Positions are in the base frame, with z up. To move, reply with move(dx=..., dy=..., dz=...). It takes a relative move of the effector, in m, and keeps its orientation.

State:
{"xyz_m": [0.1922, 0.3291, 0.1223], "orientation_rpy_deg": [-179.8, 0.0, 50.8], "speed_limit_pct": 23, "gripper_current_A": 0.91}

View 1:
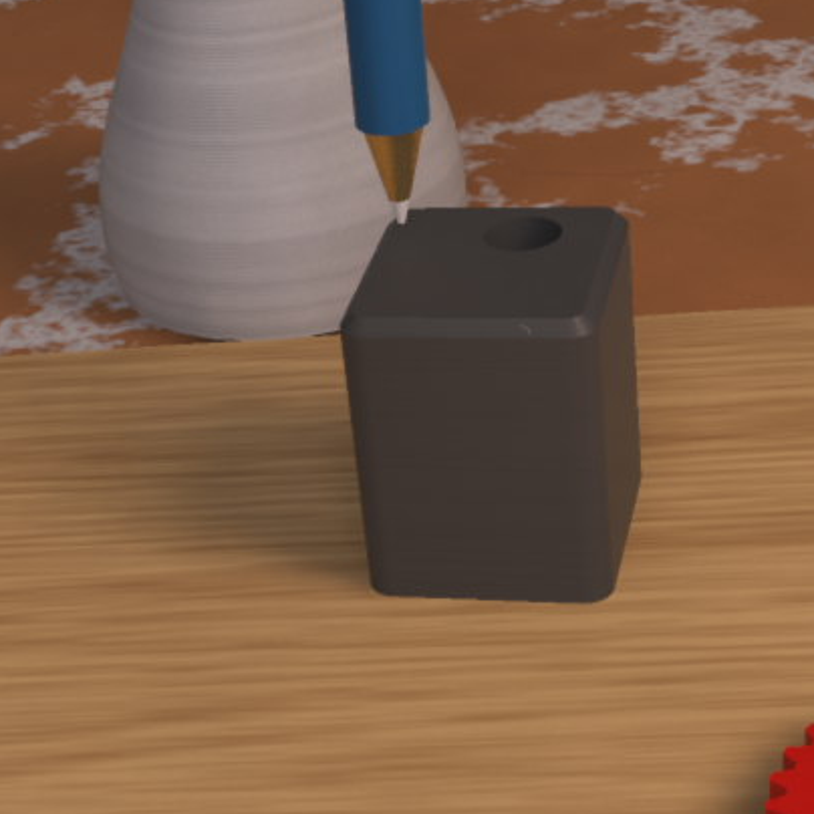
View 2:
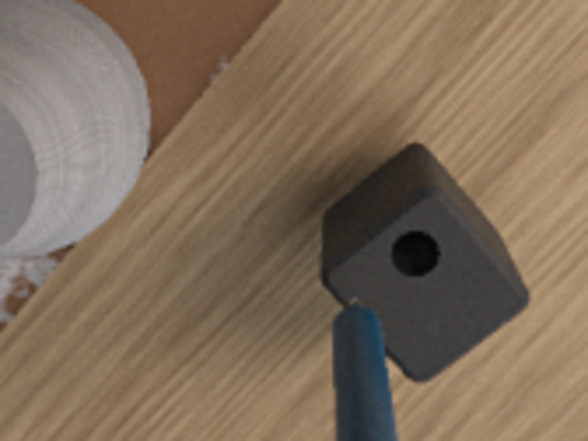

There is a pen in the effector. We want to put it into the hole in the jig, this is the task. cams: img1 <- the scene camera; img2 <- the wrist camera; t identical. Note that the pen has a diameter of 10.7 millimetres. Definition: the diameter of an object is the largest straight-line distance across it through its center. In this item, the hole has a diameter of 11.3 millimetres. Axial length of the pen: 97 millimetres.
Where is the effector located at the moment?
[0.1922, 0.3291, 0.1223]

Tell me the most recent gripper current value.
0.91 A
